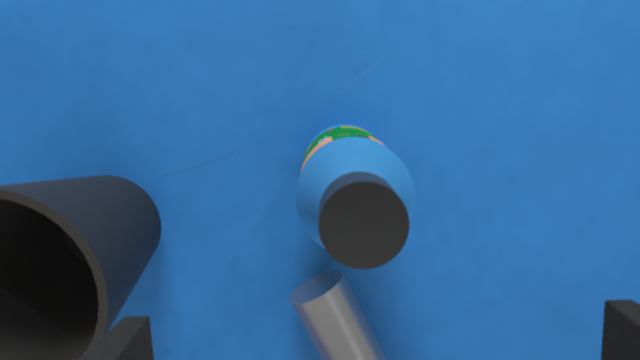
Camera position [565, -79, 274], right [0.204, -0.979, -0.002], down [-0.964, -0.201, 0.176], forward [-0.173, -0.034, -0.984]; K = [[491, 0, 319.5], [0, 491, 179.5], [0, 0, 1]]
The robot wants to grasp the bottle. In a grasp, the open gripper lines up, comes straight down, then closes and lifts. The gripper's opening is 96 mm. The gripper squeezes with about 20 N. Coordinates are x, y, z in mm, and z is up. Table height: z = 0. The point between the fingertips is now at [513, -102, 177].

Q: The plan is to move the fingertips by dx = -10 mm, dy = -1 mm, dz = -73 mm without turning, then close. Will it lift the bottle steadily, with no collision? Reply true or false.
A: false

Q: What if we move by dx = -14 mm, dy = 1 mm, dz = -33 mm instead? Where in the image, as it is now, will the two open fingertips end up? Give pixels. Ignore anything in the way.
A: [182, 345] and [518, 334]

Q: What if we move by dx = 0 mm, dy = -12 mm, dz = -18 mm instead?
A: [225, 334] and [606, 321]

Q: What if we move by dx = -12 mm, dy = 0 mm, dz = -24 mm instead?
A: [178, 355] and [537, 343]

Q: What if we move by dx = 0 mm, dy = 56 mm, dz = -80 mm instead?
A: [77, 219] and [335, 210]

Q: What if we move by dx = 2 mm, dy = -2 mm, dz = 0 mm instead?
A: [164, 358] and [612, 343]

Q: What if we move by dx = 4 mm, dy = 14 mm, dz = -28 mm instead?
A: [140, 284] and [496, 272]
